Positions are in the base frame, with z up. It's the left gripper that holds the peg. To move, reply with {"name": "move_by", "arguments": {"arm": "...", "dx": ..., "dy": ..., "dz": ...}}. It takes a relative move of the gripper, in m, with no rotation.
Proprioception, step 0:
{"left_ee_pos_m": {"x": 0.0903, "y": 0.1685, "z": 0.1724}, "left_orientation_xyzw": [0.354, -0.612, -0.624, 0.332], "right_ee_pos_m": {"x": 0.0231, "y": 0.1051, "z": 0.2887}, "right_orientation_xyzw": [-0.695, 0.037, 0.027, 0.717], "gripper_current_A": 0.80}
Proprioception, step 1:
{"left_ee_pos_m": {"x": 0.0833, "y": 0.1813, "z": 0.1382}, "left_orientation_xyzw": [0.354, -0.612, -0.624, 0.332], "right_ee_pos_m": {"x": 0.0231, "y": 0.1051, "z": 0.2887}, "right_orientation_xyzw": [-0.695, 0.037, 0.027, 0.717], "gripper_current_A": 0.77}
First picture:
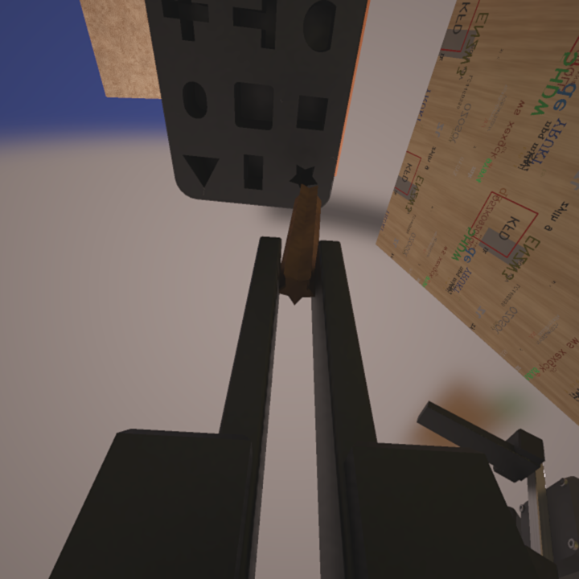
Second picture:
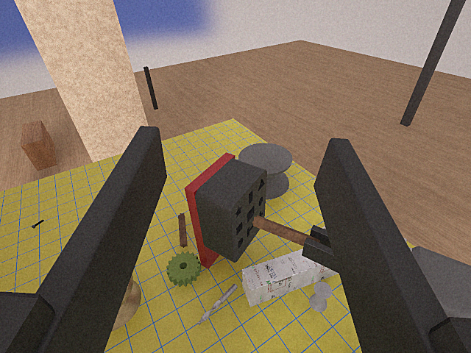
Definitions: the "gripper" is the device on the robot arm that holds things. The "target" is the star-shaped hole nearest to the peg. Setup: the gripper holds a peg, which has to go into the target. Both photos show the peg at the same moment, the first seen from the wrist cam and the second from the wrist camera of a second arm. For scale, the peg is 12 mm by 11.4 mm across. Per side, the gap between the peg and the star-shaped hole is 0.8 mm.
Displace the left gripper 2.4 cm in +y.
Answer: {"name": "move_by", "arguments": {"arm": "left", "dx": 0.0000, "dy": 0.0240, "dz": 0.0000}}
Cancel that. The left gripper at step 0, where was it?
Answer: {"x": 0.0903, "y": 0.1685, "z": 0.1724}
